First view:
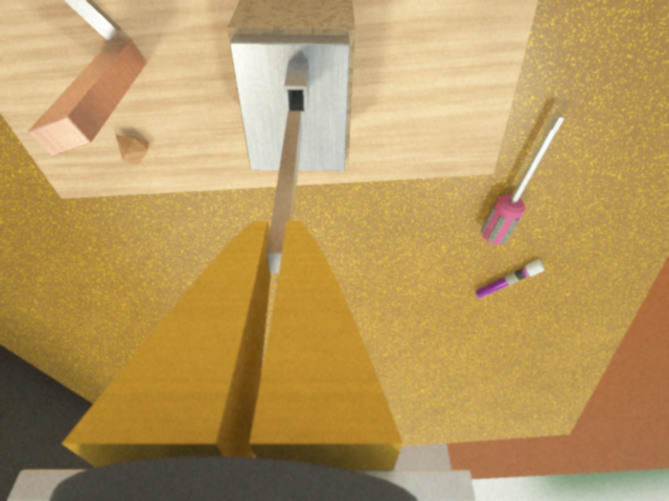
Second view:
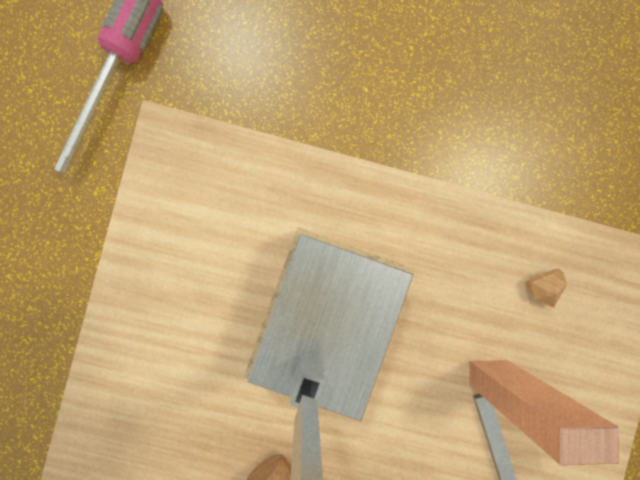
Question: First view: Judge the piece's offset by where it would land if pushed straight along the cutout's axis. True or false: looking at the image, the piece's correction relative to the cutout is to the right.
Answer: False
